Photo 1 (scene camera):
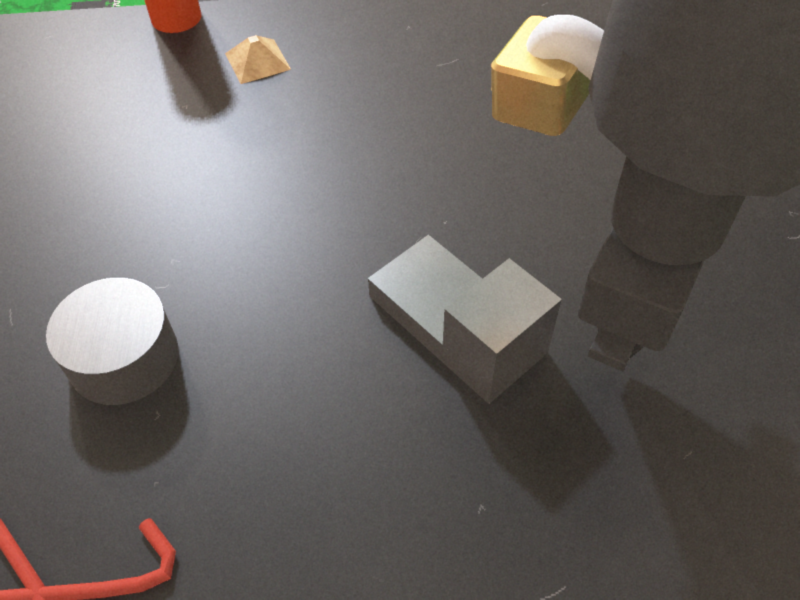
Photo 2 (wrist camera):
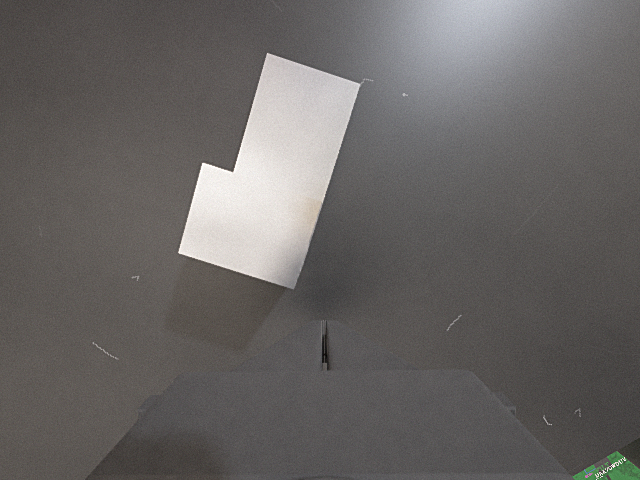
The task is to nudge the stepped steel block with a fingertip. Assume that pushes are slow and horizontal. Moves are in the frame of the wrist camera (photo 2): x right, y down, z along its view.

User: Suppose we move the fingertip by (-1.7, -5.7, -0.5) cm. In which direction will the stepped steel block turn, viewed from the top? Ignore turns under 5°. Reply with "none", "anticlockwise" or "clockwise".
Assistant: none

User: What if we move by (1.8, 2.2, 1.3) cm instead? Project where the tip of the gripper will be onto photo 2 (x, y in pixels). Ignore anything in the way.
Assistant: (360, 368)

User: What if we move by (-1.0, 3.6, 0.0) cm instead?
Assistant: (302, 412)
